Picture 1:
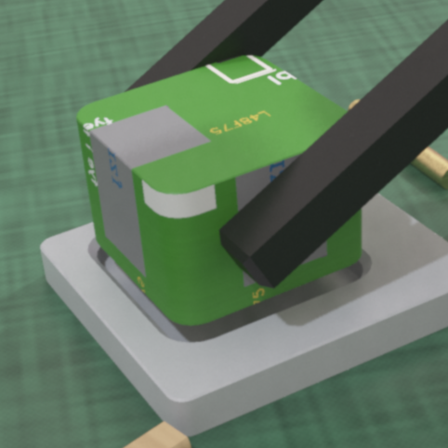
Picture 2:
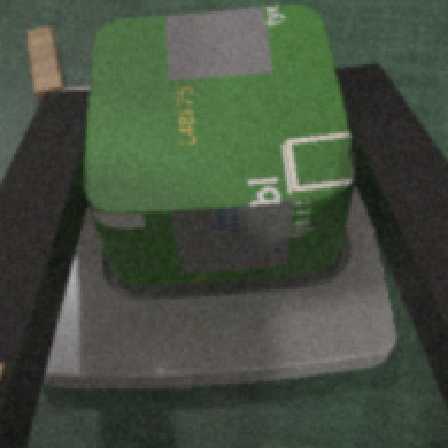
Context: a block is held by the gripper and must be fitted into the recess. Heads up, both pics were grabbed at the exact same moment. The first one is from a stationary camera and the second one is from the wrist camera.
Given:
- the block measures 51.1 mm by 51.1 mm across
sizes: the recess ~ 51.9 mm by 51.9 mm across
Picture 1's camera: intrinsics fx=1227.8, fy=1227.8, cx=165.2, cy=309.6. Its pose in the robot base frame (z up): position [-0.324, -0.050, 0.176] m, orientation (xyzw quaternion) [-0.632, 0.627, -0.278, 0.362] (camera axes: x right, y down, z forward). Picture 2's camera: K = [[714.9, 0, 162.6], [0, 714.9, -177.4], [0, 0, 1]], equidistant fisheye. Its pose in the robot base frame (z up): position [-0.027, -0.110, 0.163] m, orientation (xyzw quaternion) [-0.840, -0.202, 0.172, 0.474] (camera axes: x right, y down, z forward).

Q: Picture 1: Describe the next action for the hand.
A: It's lined up and straight, so guide it straight in.
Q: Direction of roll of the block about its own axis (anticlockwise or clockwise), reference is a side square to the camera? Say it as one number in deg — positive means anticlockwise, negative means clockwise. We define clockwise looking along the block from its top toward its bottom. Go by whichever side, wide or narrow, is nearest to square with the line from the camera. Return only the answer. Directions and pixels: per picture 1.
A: +27
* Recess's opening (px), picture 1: (225, 254)
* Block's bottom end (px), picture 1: (225, 244)
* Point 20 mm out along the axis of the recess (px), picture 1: (219, 183)
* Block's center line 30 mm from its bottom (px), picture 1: (215, 135)
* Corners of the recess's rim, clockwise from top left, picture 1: (86, 241), (261, 178), (375, 267), (182, 345)
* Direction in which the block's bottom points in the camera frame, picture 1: [0.10, 0.81, 0.58]
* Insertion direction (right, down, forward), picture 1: [0.10, 0.81, 0.58]
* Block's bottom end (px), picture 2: (220, 185)
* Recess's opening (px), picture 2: (221, 191)
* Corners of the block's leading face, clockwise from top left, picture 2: (116, 109), (311, 93), (345, 267), (108, 286)
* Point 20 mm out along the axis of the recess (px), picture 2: (217, 145)
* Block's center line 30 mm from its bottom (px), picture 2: (214, 111)
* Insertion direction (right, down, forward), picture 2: [0.10, 0.87, 0.49]
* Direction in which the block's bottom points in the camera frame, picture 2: [0.10, 0.87, 0.49]
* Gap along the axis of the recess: 2.8 mm
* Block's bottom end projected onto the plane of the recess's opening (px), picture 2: (221, 191)
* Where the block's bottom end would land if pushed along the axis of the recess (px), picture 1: (226, 254)
